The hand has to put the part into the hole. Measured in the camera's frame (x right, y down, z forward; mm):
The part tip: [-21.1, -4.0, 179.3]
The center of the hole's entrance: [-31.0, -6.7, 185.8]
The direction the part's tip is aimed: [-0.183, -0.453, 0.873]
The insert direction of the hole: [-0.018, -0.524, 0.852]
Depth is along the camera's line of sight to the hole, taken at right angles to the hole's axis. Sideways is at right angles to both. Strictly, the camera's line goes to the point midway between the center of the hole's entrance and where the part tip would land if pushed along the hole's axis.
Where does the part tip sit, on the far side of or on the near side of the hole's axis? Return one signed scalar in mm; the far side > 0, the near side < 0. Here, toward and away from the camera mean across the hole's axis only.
-3
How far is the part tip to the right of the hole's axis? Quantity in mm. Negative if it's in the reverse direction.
9
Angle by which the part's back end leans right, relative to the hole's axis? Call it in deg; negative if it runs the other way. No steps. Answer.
8
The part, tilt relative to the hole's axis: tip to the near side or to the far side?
far side
